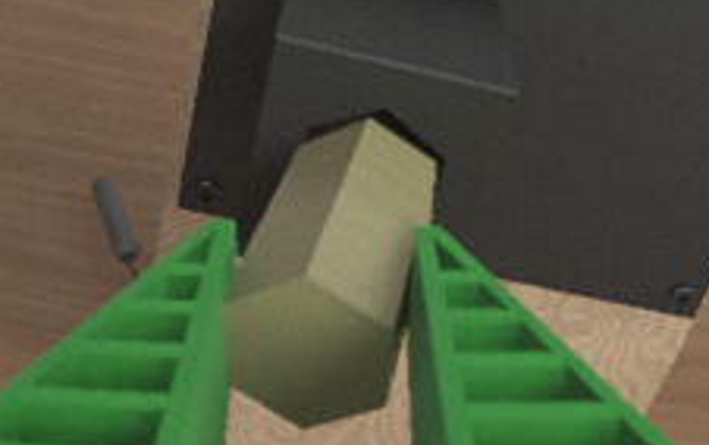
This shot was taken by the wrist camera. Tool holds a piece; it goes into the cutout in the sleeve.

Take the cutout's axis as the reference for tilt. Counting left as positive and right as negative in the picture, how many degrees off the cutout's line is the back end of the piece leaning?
8°

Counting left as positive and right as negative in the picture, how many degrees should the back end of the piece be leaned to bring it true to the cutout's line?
-8°

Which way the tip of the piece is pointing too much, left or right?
It points too much to the right.

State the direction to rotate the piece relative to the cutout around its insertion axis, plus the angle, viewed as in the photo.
clockwise, 11°
